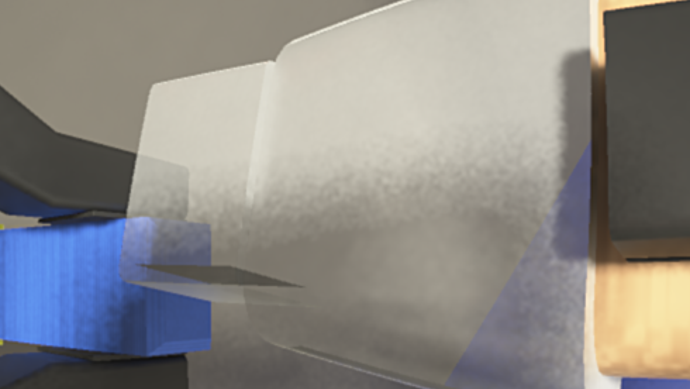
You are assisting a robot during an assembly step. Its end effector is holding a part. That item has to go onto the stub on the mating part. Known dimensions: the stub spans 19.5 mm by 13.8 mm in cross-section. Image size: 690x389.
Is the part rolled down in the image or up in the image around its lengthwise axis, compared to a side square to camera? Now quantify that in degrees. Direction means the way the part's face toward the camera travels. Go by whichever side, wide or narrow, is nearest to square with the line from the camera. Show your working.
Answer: Across its leading end, its midline runs from (171, 292) to (200, 107)
Square to the camera, that would run from (191, 292) to (181, 101)
So it's rolled about 17° up in the image
Answer: 17° up
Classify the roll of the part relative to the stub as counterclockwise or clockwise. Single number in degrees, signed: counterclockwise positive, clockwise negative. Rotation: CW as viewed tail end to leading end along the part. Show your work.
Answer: Across its leading end, its midline runs from (171, 292) to (200, 107)
Matched to the stub, that would run from (181, 293) to (190, 103)
So it's rolled about 9° clockwise
Answer: -9
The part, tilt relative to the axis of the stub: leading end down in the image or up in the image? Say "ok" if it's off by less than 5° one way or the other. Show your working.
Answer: Leading end at (184, 197)
50 mm back along its center line: (578, 178)
If it were straight, that would be at (579, 165)
The difference has a component of 13.5 px down in the image
At about 10.41 px/mm, that's 13.5 / 10.41 = 1.3 mm
Its tail end leans asin(1.3 / 50) = 1° that way, so its leading end points up in the image
Answer: ok
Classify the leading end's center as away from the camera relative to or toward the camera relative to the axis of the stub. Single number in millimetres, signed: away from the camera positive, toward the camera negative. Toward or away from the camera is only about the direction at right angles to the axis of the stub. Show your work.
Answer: Leading end at (184, 197), stub at (189, 286)
Gap along the axis ≈ 8.1 mm
Pushed straight on, it lands at (142, 201)
Its miss has a component of 43.0 px toward the camera
Scale that way ≈ 4.94 px/mm
Offset = 43.0 / 4.94 = 8.7 mm
Answer: -8.7
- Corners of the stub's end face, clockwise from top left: (166, 231), (211, 235), (211, 338), (166, 341)
